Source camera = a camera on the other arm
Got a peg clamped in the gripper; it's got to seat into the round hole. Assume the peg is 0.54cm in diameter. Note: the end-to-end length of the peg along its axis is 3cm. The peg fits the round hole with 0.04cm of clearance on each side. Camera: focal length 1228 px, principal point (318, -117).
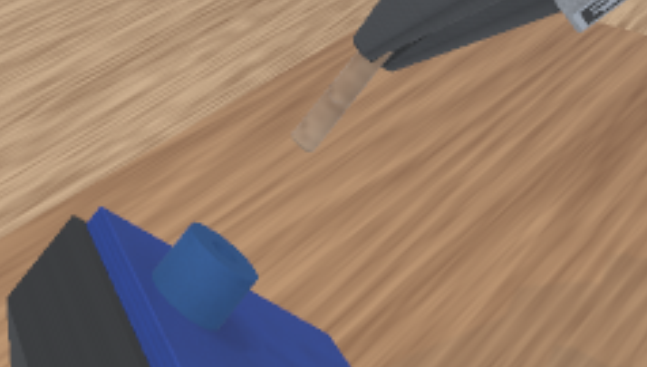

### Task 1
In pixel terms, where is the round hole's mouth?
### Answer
(224, 251)
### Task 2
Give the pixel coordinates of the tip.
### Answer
(300, 145)
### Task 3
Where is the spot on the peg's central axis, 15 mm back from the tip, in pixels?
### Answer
(348, 84)
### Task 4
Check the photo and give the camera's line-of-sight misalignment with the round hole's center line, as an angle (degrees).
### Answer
76
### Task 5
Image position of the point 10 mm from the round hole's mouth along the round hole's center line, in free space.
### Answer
(257, 209)
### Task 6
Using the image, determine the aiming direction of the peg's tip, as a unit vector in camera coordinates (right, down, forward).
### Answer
[-0.62, 0.78, -0.03]
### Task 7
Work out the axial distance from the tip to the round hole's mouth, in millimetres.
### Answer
23.4
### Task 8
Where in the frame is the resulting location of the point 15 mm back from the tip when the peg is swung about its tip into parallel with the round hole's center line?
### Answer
(348, 84)
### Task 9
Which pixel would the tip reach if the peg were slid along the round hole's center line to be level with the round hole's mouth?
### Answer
(224, 241)
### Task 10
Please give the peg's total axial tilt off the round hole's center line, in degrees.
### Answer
0
